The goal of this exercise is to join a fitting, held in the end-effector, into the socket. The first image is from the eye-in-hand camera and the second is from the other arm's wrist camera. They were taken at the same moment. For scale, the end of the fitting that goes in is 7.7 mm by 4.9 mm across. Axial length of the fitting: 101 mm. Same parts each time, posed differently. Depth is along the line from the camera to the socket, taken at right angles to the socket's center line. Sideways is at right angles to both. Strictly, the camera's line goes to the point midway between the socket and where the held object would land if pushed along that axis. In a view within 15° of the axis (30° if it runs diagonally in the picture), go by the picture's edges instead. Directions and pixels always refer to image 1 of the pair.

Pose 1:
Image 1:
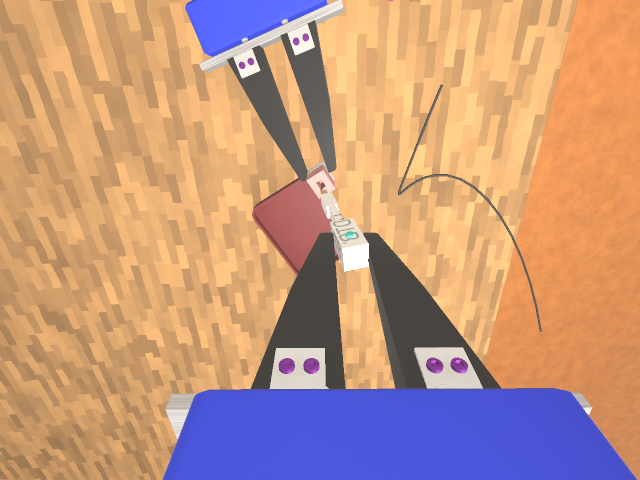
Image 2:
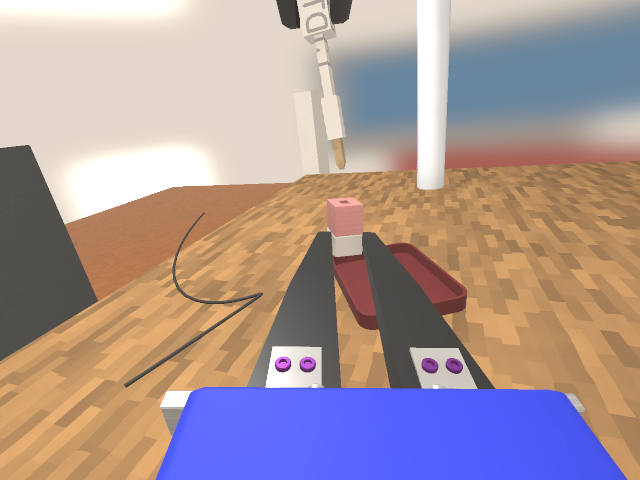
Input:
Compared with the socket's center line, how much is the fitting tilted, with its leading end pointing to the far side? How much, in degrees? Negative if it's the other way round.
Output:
-1
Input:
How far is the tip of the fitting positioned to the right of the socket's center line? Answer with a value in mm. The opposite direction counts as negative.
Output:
1.4
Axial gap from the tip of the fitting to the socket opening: 19.6 mm

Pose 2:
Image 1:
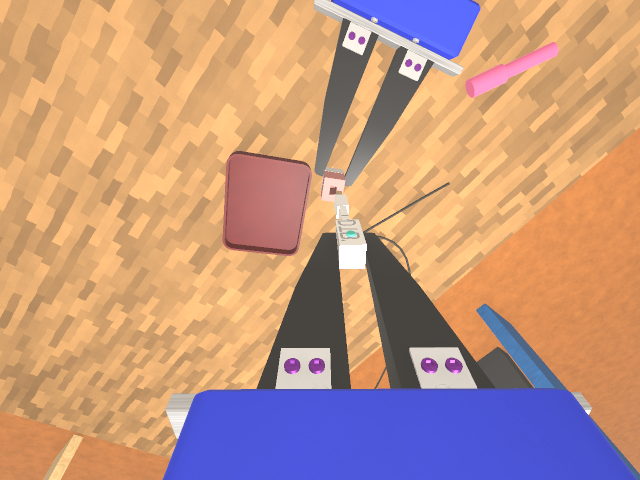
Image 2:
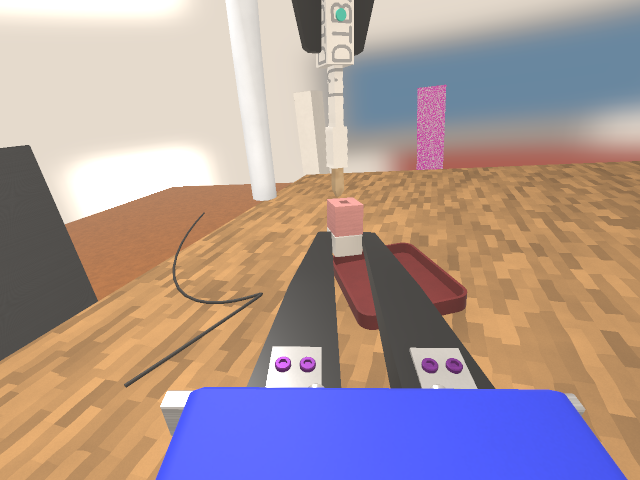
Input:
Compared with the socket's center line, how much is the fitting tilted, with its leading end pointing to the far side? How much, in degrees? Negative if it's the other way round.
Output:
0
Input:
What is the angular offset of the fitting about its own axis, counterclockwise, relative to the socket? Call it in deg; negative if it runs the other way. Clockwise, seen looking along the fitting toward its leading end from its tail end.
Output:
9
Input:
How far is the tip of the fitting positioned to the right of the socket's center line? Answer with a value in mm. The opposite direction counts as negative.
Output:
4.1
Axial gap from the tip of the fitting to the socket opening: 3.9 mm

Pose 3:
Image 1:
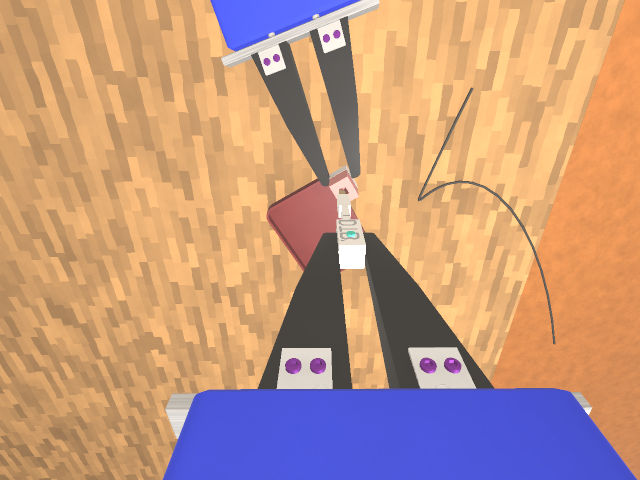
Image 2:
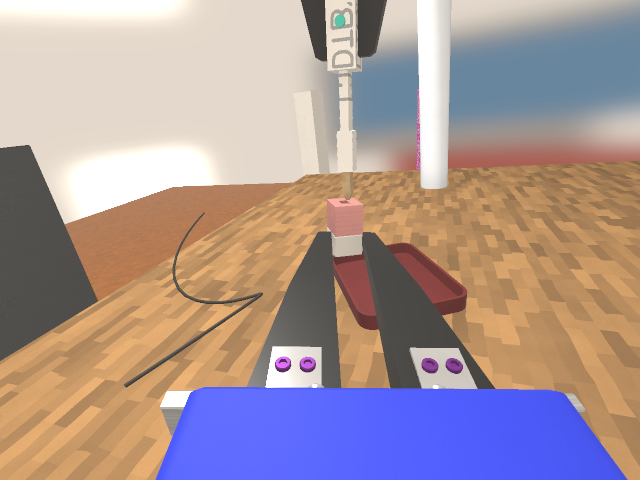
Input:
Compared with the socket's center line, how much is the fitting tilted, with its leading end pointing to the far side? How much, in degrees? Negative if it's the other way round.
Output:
1
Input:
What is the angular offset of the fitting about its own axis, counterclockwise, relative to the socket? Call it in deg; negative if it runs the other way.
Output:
-31
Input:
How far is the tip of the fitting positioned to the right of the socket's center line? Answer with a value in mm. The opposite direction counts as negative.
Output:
-2.2
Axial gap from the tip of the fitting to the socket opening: 1.6 mm

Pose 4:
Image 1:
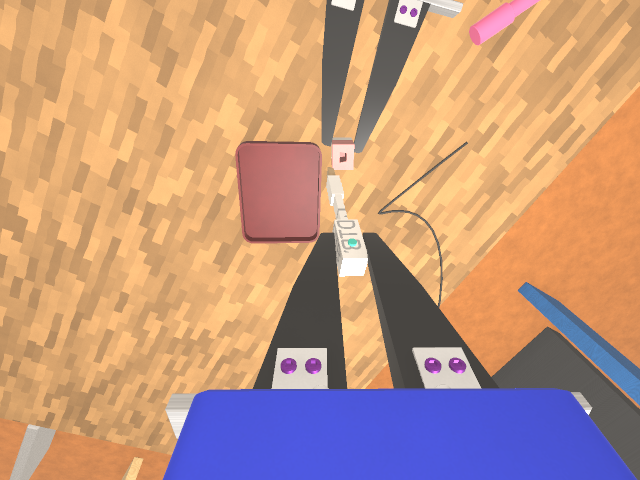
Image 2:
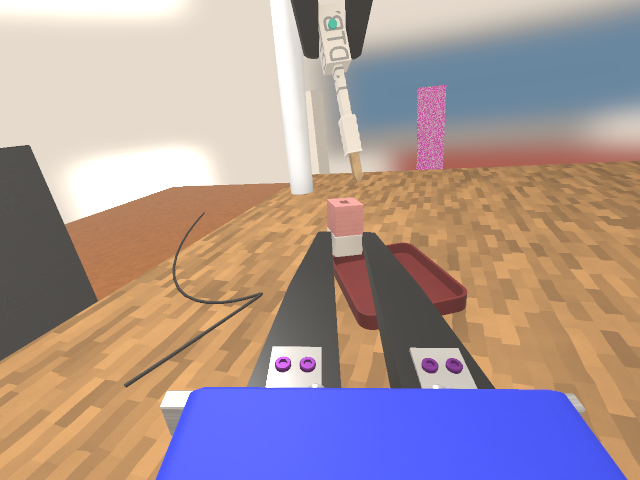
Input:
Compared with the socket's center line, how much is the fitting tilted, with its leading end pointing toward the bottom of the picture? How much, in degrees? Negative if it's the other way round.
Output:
-18
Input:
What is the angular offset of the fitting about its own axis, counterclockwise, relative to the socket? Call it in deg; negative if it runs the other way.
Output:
-4
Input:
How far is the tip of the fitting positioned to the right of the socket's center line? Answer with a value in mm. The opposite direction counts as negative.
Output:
-11.1
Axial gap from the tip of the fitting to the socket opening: 10.5 mm

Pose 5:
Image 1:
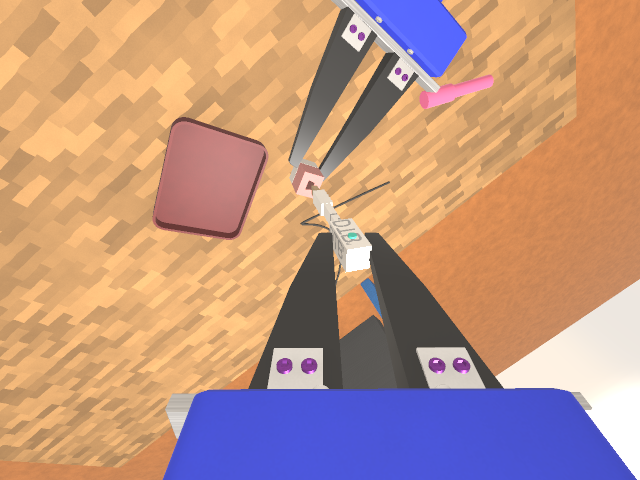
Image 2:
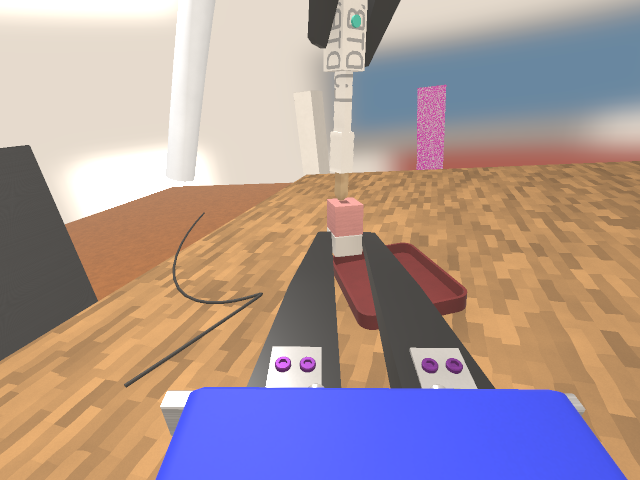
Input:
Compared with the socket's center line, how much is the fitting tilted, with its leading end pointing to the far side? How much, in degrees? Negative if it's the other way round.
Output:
2
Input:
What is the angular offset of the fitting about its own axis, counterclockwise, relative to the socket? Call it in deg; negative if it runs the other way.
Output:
22
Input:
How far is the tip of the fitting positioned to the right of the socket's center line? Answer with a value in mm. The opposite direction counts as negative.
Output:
1.4
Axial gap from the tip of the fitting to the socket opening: 1.2 mm
